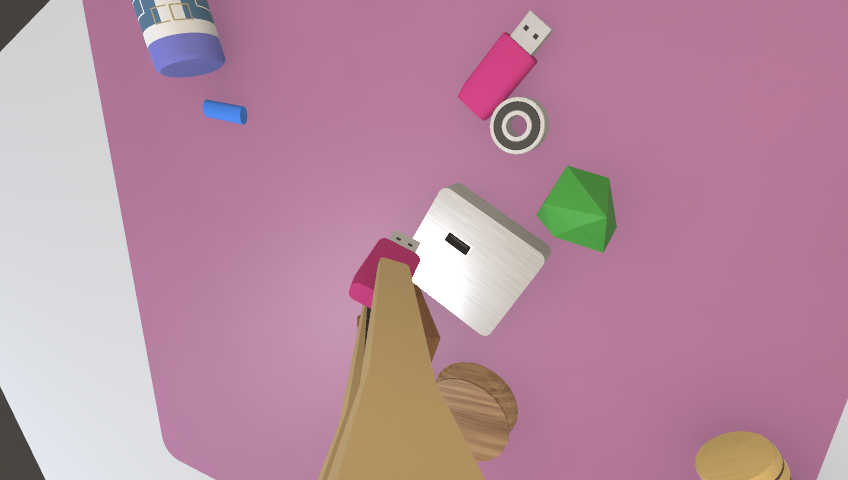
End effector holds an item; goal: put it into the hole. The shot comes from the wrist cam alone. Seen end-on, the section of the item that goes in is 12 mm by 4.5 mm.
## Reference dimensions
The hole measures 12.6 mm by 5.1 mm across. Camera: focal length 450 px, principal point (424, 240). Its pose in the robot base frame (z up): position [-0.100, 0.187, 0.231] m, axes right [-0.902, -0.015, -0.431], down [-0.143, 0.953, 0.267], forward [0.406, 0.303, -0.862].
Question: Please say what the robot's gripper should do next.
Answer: Swing the item's back end 12 degrees to the left and 10 degrees toward the top of the picture, pivoting on its leading end. Roll it 2 degrees clockwise, as seen from its back end. Move the item 12.5 mm to the right and 8.1 mm toward the bottom of the picture. Then guide it straight in.
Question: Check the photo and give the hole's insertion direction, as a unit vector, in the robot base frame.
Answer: [0.00, 0.00, -1.00]
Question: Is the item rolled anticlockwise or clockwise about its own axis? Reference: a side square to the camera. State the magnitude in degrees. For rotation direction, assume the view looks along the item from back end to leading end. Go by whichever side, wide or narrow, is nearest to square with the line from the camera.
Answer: anticlockwise, 3 degrees
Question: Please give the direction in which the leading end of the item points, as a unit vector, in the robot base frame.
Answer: [0.21, -0.17, -0.96]
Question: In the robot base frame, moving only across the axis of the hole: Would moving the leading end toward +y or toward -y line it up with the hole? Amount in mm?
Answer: +y, 7.9 mm
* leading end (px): (405, 239)
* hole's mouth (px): (457, 243)
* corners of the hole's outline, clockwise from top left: (449, 231), (471, 247), (465, 255), (444, 240)
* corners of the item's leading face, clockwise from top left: (395, 229), (420, 242), (416, 250), (391, 237)
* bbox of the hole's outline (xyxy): [444, 231, 471, 255]
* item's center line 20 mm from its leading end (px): (392, 263)
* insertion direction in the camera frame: [0.43, -0.27, 0.86]
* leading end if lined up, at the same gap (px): (432, 262)
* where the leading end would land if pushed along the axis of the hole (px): (433, 224)
